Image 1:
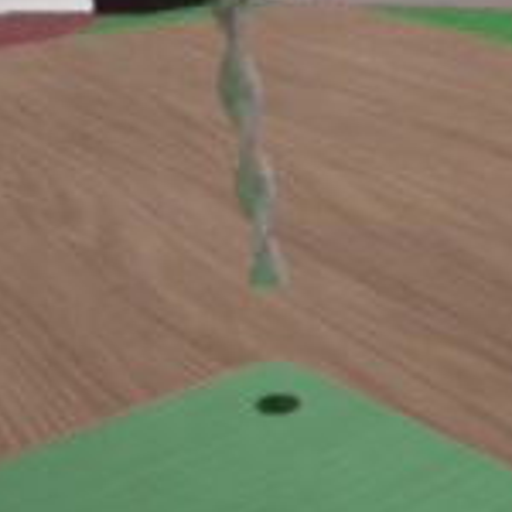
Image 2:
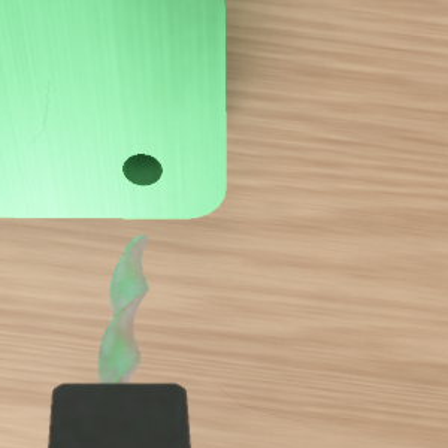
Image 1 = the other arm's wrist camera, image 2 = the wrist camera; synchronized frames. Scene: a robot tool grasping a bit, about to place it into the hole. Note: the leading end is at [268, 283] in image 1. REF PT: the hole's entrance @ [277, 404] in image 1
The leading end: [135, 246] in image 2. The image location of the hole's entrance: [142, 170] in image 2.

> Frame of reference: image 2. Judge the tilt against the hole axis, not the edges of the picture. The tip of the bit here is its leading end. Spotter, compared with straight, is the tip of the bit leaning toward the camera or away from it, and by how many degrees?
Away from the camera, 6°
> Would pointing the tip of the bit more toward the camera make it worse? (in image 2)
No
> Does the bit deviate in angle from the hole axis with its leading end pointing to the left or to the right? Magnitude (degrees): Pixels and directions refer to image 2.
1° right
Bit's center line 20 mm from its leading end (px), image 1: [241, 109]
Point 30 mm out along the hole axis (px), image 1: [261, 149]
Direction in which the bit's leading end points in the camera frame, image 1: [0.11, 0.88, 0.46]
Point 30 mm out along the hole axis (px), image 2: [120, 345]
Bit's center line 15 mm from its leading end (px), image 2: [123, 334]
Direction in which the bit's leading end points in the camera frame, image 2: [0.10, -0.51, 0.85]
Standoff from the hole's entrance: 15 mm
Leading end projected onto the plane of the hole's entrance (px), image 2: [144, 170]
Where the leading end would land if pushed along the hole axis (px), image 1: [276, 403]
